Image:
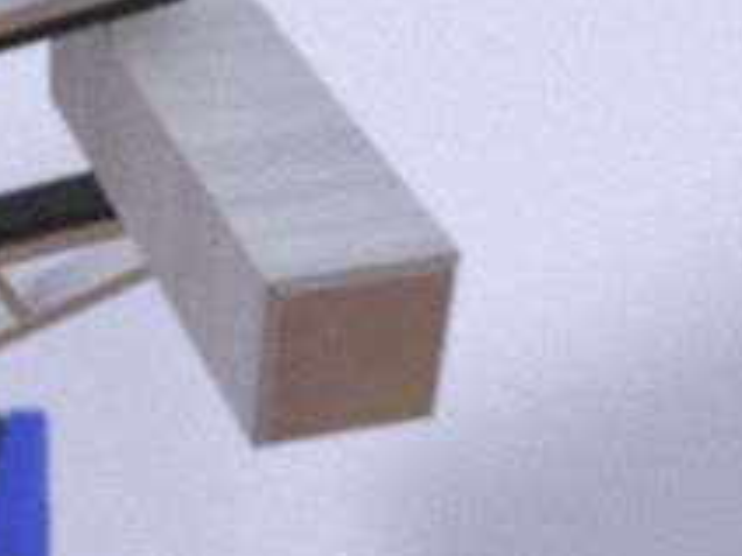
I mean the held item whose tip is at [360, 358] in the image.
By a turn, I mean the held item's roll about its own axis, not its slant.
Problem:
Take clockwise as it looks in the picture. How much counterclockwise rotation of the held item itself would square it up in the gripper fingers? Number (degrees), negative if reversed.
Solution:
29.8
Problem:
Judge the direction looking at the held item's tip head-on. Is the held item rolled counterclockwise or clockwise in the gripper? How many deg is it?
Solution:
29.8 deg clockwise
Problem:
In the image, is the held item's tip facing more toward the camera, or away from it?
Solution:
Toward
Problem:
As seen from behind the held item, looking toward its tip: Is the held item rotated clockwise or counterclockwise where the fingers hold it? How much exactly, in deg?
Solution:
29.8 deg counterclockwise
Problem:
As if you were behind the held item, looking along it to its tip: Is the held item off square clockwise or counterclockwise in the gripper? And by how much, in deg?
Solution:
29.8 deg counterclockwise
